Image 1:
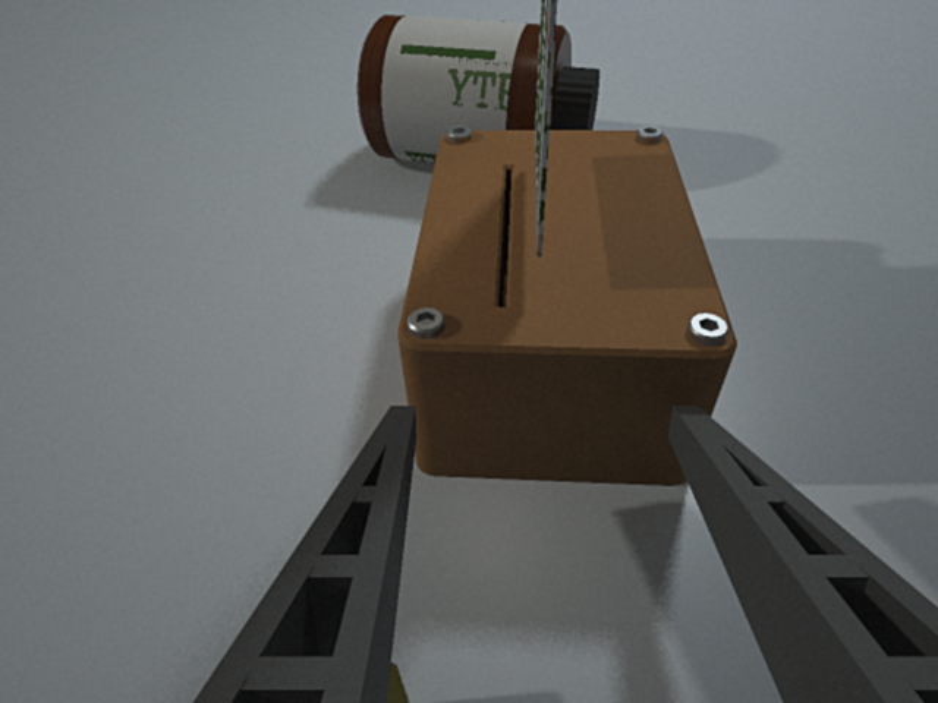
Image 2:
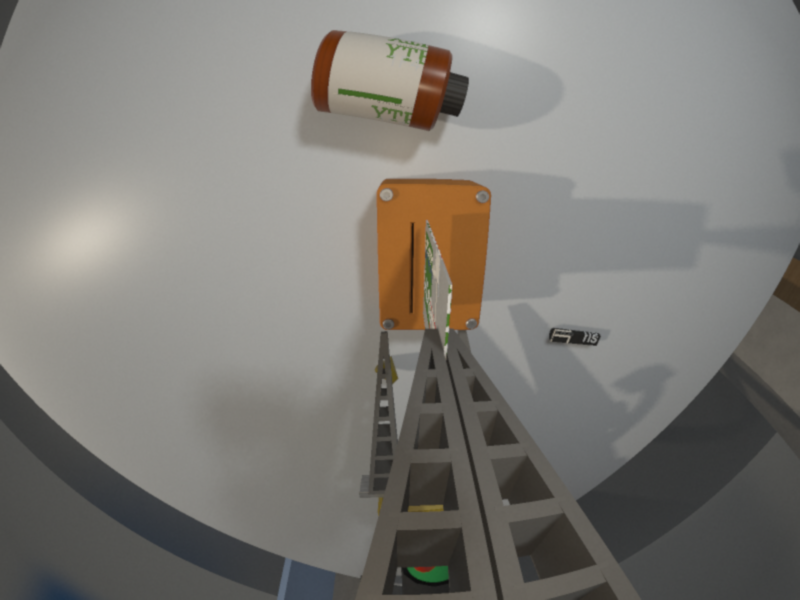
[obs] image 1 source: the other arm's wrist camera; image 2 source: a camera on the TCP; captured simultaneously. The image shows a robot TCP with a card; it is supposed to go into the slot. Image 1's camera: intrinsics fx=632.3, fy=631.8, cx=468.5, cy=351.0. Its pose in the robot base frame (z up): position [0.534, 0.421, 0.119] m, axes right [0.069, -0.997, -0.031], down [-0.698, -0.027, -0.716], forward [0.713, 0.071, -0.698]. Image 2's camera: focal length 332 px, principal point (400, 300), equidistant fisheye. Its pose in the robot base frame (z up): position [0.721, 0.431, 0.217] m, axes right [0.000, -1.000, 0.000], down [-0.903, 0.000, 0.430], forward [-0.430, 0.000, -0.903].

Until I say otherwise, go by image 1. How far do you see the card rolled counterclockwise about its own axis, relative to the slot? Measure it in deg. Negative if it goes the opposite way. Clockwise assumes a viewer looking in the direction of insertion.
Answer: 0
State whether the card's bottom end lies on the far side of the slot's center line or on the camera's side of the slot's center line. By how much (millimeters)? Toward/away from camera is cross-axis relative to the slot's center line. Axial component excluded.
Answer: Far side, 4.0 mm
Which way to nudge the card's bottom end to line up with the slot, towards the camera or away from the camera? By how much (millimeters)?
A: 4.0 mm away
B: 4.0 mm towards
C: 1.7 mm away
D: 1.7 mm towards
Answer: B
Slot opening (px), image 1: (505, 226)
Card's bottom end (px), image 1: (538, 184)
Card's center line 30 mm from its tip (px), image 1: (545, 38)
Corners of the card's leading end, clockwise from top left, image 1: (535, 131), (539, 131), (541, 253), (536, 253)
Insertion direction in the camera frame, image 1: [0.03, 0.72, 0.70]
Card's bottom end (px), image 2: (425, 269)
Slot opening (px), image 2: (412, 270)
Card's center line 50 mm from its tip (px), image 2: (434, 312)
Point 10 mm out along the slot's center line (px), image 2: (412, 277)
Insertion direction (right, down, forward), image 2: [0.00, -0.43, 0.90]
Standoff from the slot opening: 8.2 mm
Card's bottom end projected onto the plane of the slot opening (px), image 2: (424, 264)
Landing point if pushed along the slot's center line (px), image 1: (536, 216)
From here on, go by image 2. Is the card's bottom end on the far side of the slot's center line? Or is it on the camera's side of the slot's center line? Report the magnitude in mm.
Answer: Camera's side, 2.8 mm
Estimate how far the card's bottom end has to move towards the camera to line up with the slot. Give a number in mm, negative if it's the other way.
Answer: -2.8
